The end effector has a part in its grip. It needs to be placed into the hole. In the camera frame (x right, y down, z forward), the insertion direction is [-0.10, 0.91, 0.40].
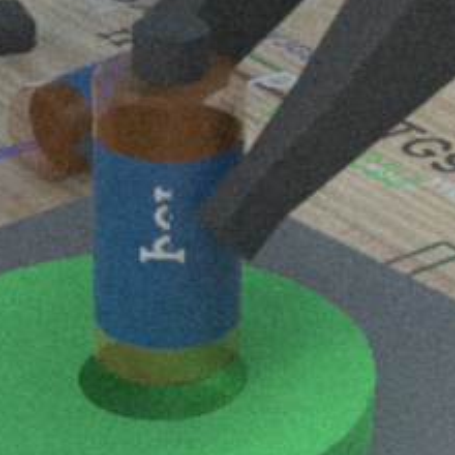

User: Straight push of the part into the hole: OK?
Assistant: Yes. It's lined up and straight, so push it straight in.
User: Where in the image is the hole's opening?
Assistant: (164, 375)
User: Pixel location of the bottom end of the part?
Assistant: (167, 352)
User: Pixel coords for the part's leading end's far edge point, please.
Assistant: (167, 320)
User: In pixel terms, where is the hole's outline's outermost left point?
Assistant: (78, 377)
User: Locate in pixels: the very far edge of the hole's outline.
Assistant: (164, 333)
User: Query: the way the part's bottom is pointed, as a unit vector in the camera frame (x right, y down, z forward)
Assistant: [-0.10, 0.91, 0.40]
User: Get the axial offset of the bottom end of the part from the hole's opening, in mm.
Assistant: 6.9 mm
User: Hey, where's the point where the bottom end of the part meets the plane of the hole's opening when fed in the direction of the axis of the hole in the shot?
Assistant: (167, 374)
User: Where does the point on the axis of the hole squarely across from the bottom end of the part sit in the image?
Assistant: (164, 353)
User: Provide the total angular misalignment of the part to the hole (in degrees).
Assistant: 0.2°
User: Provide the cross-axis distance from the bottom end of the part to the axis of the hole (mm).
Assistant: 1.0 mm
